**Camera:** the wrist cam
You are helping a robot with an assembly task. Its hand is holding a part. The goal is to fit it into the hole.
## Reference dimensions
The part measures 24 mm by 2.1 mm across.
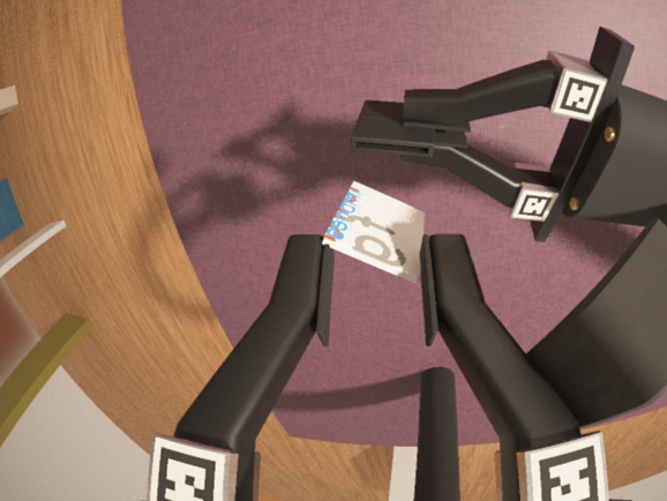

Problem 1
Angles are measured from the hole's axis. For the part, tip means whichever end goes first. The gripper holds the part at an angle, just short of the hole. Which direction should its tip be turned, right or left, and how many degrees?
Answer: Left, 3 degrees

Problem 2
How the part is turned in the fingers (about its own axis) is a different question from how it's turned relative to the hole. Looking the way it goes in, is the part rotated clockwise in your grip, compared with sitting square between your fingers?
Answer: Yes

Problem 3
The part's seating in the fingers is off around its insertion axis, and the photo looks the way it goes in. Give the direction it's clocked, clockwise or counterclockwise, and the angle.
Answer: clockwise, 22°

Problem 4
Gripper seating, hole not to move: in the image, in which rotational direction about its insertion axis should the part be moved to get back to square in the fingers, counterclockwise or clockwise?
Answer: Counterclockwise

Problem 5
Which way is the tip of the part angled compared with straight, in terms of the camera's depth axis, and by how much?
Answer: Away from the camera, 18°

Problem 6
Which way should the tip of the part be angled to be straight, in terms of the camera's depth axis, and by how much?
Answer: Toward the camera, 18°

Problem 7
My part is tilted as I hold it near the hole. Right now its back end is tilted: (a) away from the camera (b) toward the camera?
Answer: b

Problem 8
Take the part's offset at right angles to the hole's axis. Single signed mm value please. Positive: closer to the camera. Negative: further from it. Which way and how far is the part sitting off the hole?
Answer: -8.0

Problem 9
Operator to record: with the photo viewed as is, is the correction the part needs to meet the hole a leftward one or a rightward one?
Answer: Leftward

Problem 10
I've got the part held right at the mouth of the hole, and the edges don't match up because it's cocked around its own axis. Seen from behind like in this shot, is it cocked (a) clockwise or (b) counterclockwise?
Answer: a

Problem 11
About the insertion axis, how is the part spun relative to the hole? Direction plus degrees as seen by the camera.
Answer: CW 19°

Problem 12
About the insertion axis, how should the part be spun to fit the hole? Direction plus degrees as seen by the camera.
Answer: CCW 19°
